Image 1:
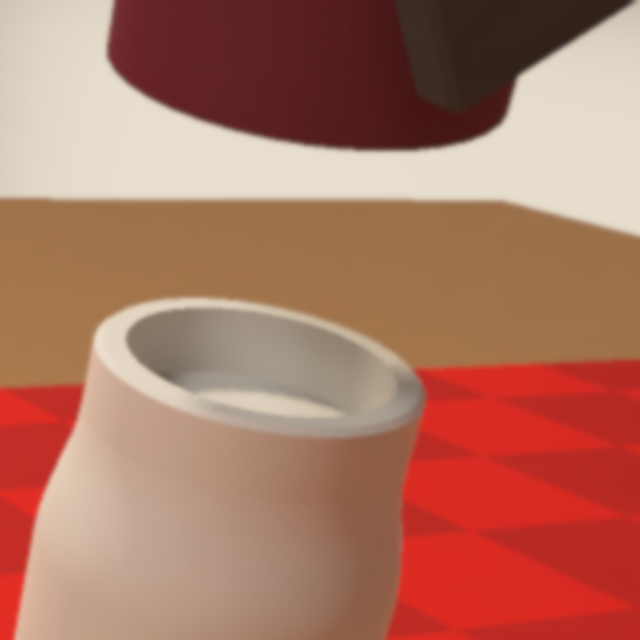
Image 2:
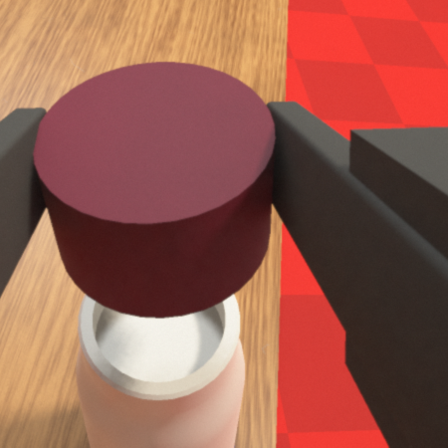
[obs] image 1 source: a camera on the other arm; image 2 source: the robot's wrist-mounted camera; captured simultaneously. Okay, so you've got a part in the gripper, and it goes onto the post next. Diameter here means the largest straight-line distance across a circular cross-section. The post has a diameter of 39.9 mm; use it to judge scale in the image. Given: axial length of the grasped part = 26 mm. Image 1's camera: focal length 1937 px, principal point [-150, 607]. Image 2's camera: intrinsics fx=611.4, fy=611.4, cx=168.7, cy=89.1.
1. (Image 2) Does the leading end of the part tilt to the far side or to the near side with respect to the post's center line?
near side
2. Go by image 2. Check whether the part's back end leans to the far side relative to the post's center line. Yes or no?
yes
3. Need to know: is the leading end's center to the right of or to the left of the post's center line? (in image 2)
right
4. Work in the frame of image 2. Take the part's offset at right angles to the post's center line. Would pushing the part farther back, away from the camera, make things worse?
Yes
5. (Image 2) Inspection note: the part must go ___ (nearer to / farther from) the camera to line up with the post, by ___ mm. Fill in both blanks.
Nearer to, 2 mm
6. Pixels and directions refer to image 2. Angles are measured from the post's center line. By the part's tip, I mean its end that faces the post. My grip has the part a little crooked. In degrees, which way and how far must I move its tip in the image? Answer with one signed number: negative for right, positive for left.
4°
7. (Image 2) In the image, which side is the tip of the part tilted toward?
Right
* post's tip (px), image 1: [260, 359]
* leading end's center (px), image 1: [304, 77]
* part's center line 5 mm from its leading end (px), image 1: [313, 32]
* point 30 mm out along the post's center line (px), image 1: [317, 112]
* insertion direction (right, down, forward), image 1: [-0.11, 0.86, 0.50]
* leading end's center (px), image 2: [163, 224]
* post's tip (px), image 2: [159, 314]
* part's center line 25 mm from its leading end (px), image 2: [154, 136]
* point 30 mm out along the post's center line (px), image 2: [156, 241]
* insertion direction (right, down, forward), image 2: [0.01, 0.76, 0.65]
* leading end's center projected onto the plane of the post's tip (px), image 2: [165, 308]
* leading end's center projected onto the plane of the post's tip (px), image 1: [241, 354]
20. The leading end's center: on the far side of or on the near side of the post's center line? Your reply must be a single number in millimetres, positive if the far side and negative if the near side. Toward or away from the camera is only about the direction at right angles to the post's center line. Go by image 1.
0
